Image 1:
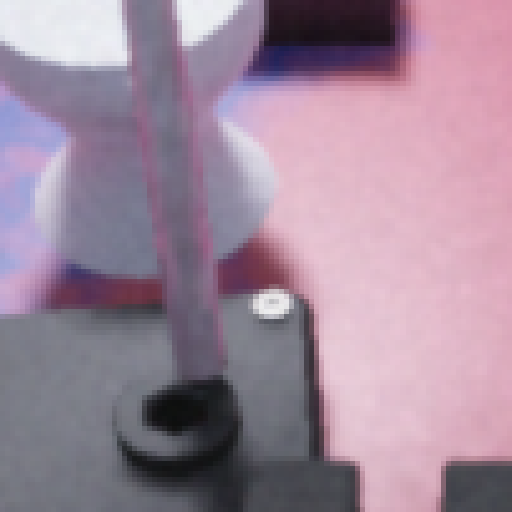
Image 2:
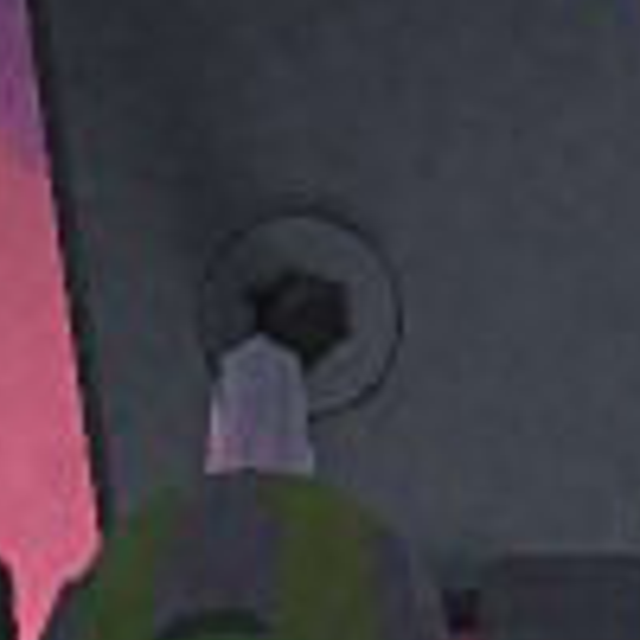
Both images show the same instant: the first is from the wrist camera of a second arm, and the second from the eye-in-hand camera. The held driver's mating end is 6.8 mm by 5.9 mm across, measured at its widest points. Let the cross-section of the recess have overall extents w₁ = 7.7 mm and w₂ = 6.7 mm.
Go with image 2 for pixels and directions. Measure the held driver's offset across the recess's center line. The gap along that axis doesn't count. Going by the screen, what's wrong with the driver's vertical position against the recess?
It's low

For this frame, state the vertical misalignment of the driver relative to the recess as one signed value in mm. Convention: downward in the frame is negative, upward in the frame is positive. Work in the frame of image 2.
-5.4 mm

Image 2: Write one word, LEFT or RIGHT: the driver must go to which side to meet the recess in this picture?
RIGHT

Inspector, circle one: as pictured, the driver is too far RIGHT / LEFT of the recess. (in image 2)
Left

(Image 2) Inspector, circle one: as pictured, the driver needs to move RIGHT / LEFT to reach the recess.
Right

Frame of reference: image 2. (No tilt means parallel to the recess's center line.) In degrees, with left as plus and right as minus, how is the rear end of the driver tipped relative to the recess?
-3°

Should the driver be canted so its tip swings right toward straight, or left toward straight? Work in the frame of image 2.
Right

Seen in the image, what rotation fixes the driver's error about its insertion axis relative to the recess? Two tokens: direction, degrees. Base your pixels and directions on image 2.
anticlockwise 9

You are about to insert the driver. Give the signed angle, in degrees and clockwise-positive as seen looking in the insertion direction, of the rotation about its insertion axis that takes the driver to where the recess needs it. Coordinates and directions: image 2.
-9°

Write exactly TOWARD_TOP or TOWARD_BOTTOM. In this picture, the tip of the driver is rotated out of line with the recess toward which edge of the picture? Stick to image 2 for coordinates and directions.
TOWARD_TOP

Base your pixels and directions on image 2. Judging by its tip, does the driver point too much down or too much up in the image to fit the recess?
up
